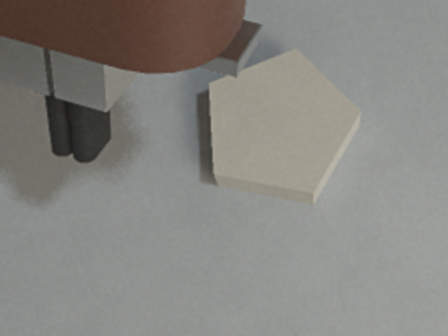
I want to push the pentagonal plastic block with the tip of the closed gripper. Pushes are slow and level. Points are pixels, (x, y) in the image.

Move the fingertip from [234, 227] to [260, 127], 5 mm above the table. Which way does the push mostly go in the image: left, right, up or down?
up

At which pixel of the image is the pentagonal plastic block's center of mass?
[279, 127]

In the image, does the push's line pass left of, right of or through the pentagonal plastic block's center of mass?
Left of it

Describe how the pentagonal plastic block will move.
It slides, and turns clockwise by about 25° (seen from above).
